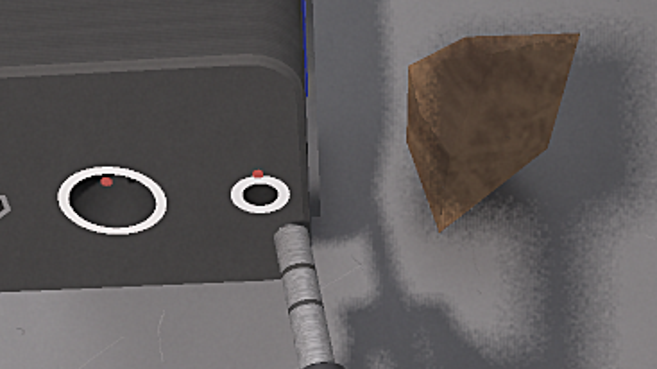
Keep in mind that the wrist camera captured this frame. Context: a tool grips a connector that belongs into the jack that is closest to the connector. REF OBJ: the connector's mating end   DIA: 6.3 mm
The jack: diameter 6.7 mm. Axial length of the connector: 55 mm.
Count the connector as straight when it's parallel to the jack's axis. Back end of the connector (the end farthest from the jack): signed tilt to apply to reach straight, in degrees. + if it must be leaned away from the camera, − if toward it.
-3°
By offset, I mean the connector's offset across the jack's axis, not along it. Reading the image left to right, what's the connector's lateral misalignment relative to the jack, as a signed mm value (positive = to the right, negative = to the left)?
+5.4 mm
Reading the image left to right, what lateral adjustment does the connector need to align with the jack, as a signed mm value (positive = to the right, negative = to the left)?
-5.4 mm
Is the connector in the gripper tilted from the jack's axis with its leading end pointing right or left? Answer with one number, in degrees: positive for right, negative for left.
-8
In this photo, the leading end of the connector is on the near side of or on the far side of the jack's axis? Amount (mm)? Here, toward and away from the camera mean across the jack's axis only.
Far side, 2.1 mm
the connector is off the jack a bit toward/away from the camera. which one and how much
away, 2.1 mm
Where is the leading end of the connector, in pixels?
(290, 230)
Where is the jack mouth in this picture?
(260, 194)
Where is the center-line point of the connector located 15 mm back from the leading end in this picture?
(304, 301)
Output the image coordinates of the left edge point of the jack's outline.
(242, 195)
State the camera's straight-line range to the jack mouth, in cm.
22.1 cm
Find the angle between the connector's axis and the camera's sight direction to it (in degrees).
57°
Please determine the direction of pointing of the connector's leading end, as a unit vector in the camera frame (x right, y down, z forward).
[-0.16, -0.89, 0.43]
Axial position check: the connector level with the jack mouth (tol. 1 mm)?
No
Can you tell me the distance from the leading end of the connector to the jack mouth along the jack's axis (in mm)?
6.8 mm
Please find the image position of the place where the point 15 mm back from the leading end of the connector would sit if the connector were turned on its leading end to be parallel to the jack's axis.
(292, 299)
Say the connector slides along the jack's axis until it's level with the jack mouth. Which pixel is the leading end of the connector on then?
(289, 201)
